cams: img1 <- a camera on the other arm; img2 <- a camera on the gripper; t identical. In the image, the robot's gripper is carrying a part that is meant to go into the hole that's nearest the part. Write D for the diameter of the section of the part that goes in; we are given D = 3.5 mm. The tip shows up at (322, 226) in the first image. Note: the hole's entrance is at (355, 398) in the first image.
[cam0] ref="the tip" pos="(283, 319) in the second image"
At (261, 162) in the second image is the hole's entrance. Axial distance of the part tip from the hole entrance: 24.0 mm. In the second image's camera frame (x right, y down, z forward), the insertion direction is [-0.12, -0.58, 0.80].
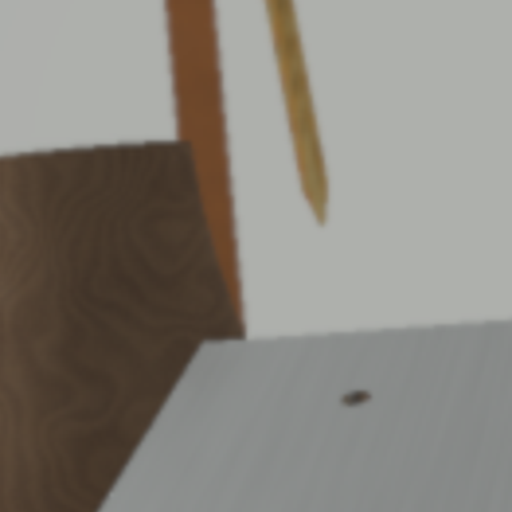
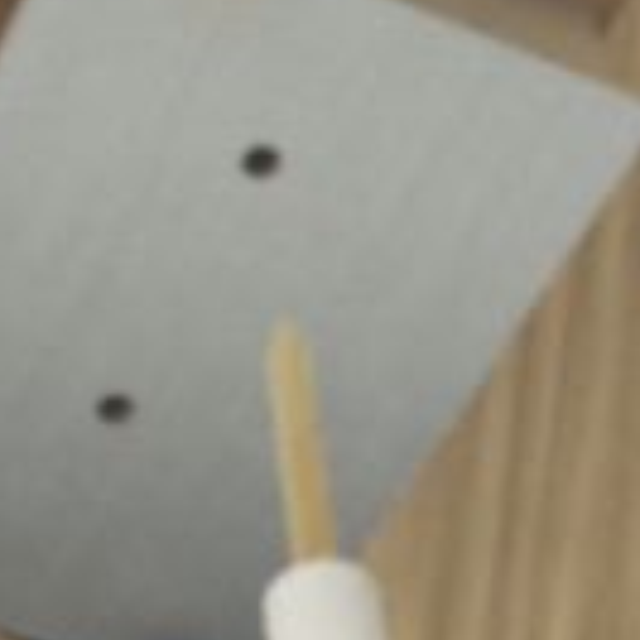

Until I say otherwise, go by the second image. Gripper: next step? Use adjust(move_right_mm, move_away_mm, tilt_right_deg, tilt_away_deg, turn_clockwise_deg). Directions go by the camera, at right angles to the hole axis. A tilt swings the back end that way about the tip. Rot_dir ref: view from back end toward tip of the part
adjust(-0.1, 0.0, 0, 0, 0)
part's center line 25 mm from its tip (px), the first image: (285, 33)
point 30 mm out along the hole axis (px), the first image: (313, 181)
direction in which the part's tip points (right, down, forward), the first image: [0.17, 0.93, 0.33]
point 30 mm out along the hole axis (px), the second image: (288, 363)
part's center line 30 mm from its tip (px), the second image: (316, 562)
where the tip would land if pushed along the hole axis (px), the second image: (262, 161)
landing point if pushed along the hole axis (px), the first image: (356, 398)
